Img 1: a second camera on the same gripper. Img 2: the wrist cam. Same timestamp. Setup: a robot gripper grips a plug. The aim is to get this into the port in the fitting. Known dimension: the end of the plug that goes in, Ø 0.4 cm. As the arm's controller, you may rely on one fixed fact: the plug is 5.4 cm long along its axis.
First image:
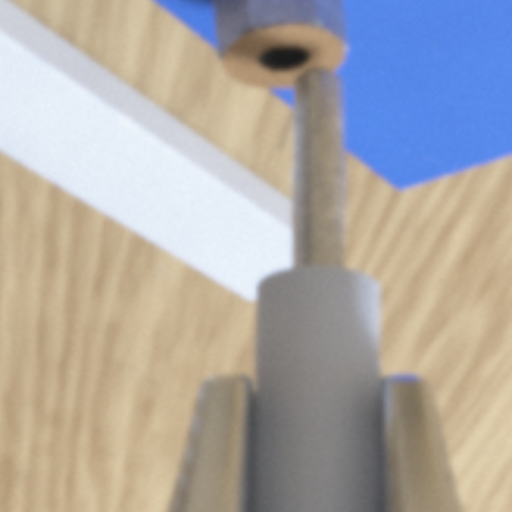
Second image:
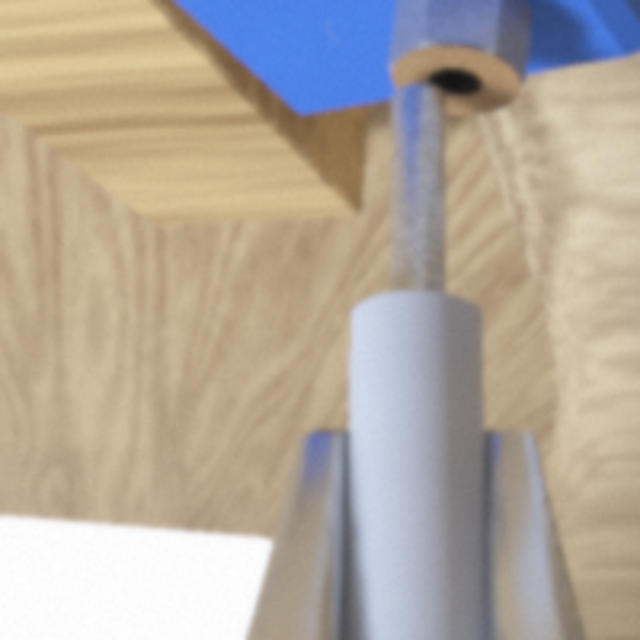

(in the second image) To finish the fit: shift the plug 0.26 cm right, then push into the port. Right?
No. Tilt the plug's tail end 6.1° left, pivoting on its tip. Then make that move, and guide it straight in.
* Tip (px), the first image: (319, 76)
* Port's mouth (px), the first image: (284, 58)
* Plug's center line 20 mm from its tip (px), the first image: (317, 313)
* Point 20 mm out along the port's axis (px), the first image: (309, 293)
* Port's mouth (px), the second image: (455, 81)
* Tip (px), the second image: (419, 91)
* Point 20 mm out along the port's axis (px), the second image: (426, 328)
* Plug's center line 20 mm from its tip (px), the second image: (417, 343)
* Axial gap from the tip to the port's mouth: 0.15 cm
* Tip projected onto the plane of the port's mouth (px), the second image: (421, 73)
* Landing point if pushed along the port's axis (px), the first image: (317, 59)
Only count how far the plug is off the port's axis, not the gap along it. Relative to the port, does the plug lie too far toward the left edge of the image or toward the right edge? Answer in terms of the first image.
It lies too far toward the right edge.
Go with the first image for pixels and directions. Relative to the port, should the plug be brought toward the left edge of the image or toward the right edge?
It should be brought toward the left edge.
